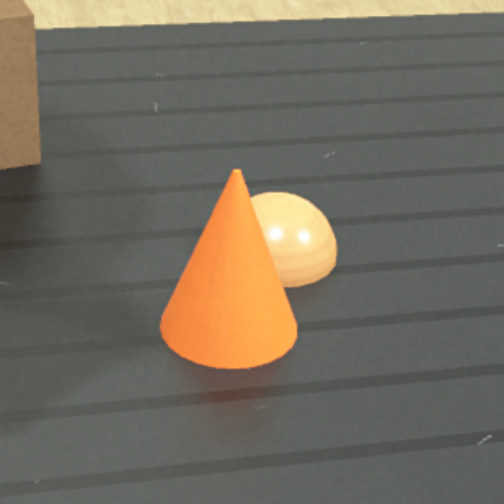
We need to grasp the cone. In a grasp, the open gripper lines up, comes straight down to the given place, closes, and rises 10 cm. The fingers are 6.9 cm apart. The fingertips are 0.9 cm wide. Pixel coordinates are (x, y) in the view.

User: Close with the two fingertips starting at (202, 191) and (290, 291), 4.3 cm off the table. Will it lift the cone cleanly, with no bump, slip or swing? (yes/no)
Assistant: yes
